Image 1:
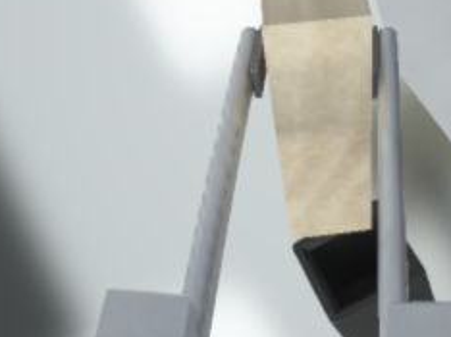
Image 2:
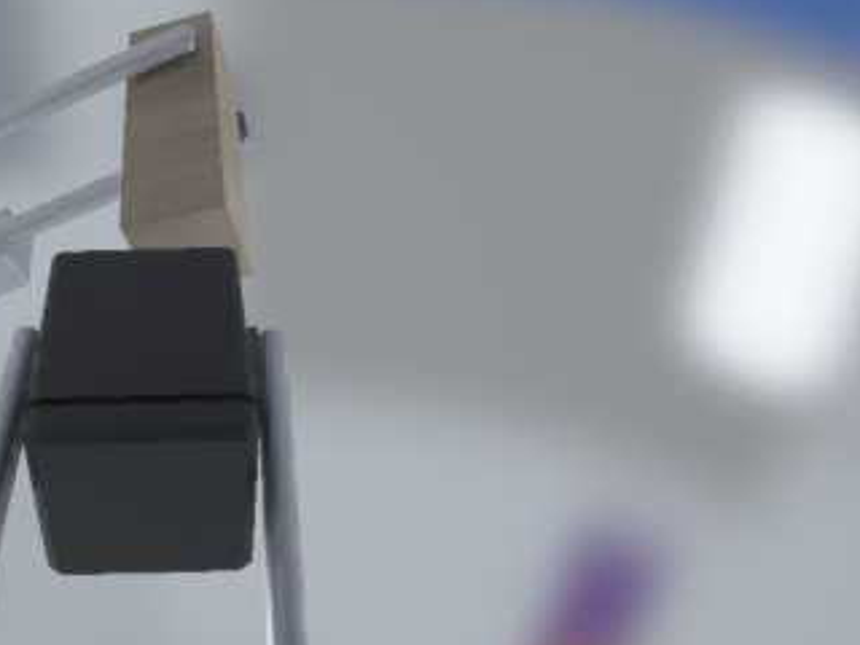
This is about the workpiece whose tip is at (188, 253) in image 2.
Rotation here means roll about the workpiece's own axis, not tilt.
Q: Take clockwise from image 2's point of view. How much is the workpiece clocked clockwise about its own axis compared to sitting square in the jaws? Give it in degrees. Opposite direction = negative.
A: 10

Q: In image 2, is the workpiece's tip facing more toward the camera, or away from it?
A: Toward
